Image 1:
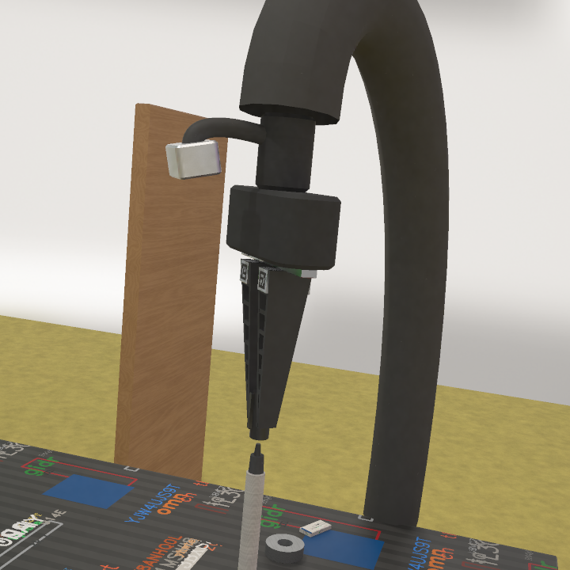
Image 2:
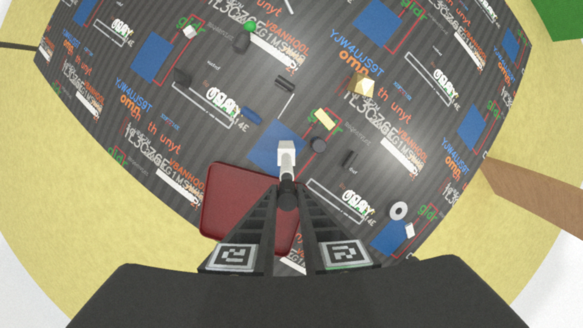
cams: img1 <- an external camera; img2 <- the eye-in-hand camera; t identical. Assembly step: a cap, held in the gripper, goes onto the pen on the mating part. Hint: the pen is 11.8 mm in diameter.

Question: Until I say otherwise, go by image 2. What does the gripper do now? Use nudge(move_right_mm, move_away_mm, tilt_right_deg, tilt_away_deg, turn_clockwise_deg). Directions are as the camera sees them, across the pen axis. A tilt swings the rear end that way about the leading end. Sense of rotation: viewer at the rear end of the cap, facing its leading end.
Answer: nudge(0.0, 0.0, 0, 0, 0)
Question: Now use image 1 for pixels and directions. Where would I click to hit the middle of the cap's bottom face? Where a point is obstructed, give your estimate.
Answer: (258, 437)
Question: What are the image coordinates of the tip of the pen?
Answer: (258, 443)
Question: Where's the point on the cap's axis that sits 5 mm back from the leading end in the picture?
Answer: (259, 431)
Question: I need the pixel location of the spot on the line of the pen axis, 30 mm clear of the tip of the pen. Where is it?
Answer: (261, 406)
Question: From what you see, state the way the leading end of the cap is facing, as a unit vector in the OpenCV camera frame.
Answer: [-0.09, 0.98, 0.15]
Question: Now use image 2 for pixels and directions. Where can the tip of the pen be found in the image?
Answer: (287, 184)
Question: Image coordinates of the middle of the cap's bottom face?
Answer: (287, 186)
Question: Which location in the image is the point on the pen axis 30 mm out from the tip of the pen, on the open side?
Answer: (287, 196)
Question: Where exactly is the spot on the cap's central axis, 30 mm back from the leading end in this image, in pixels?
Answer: (287, 199)
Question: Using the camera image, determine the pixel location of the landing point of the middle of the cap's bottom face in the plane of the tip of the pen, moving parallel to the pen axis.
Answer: (287, 184)
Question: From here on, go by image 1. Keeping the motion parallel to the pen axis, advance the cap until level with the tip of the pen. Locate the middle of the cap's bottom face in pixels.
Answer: (258, 443)
